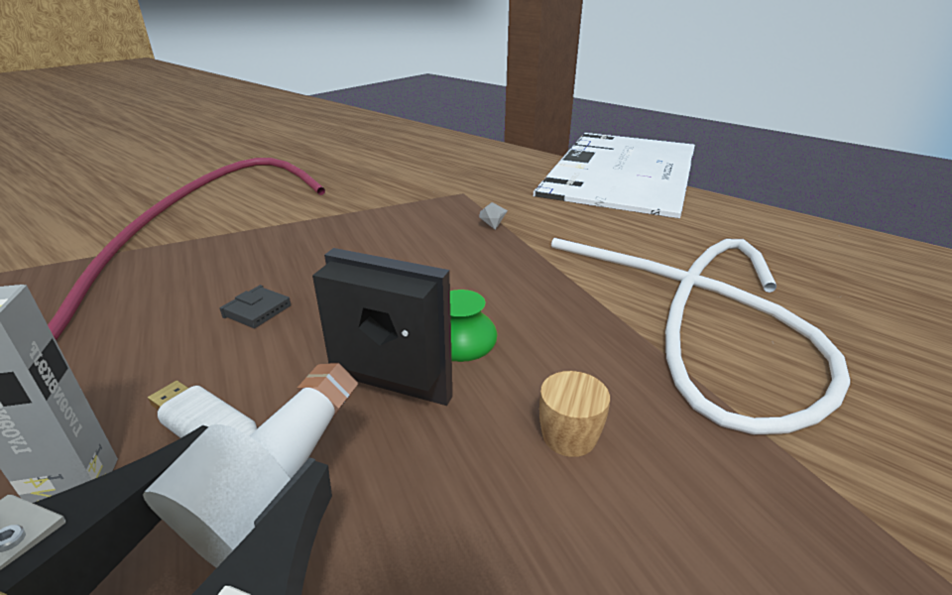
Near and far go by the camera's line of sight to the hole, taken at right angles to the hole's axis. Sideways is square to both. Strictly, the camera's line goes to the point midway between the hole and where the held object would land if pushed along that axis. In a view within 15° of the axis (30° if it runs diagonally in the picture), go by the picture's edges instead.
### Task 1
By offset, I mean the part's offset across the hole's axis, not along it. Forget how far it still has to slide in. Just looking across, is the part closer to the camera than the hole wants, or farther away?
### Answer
farther away
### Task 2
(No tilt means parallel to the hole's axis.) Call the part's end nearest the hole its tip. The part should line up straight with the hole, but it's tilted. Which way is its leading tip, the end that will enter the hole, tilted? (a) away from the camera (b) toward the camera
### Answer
b
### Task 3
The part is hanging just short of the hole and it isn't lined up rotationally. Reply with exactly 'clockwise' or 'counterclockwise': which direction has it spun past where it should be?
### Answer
counterclockwise
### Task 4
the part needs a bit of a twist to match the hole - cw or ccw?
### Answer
cw
